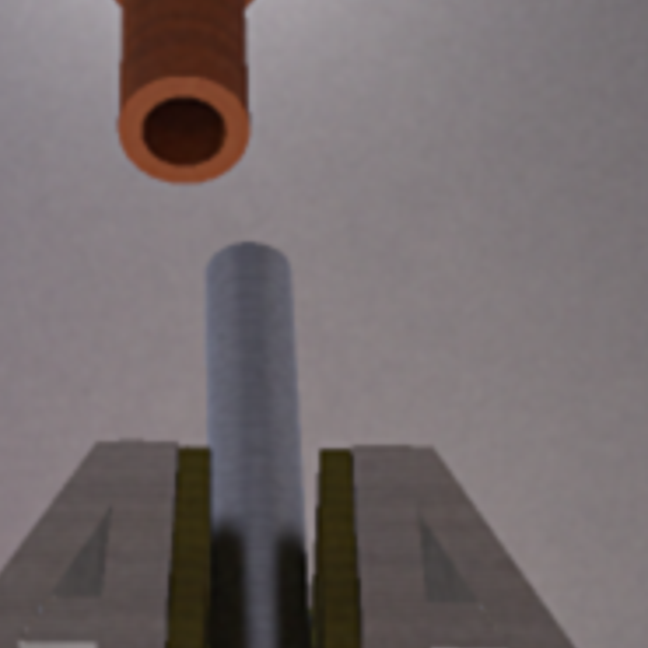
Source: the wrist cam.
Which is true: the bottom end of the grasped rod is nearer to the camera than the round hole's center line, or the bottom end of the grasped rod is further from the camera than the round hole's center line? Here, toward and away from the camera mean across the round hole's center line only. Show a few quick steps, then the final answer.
Tip at (248, 275), round hole at (184, 132)
Gap along the axis ≈ 16.5 mm
Pushed straight in, it lands at (243, 120)
Its miss has a component of 11.2 px nearer to the camera
Scale that way ≈ 11.08 px/mm
Offset = 11.2 / 11.08 = 1.0 mm
Answer: nearer

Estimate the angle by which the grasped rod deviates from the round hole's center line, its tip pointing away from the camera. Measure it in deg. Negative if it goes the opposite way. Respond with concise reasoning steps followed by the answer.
Tip at (248, 275)
30 mm back along its center line: (260, 632)
If it were straight, that would be at (260, 632)
The difference has a component of 0.0 px further from the camera
At about 9.89 px/mm, that's 0.0 / 9.89 = 0.0 mm
Its tail end leans asin(0.0 / 30) = 0° that way
Answer: 0

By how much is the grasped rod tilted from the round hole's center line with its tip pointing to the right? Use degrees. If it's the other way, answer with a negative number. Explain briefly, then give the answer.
Tip at (248, 275)
30 mm back along its center line: (260, 632)
If it were straight, that would be at (260, 632)
The difference has a component of 0.0 px to the left
At about 17.08 px/mm, that's 0.0 / 17.08 = 0.0 mm
Its tail end leans asin(0.0 / 30) = 0° that way
Answer: 0
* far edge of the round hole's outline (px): (185, 166)
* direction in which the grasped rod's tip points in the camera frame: [-0.03, -0.82, 0.57]
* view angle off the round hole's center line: 38 degrees
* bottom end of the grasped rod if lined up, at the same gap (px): (184, 287)
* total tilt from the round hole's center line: 0 degrees
